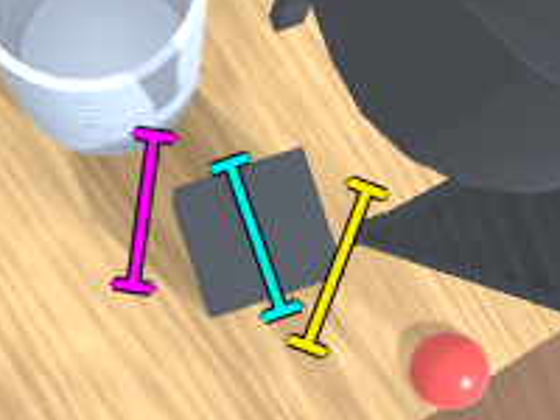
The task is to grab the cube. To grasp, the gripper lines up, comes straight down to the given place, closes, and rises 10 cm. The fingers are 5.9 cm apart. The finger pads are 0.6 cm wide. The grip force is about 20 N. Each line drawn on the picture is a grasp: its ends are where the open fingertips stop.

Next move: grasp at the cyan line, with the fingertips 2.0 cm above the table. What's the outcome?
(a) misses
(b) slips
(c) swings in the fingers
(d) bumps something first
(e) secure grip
e
